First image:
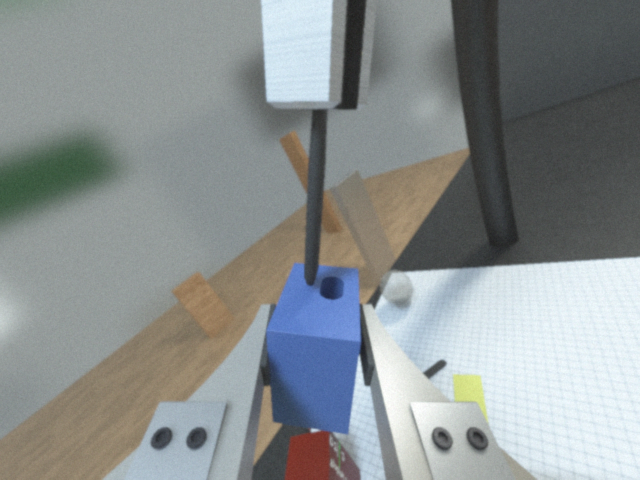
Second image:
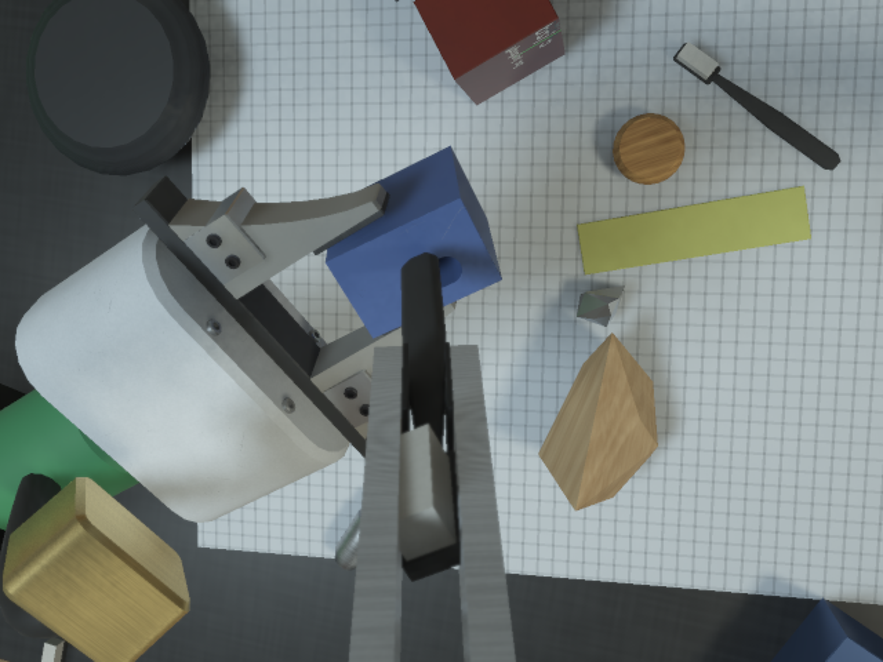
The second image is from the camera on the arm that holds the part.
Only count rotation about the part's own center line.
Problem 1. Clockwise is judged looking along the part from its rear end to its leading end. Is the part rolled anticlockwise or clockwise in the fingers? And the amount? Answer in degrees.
anticlockwise, 24.4 deg

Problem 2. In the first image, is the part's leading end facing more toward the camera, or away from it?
away
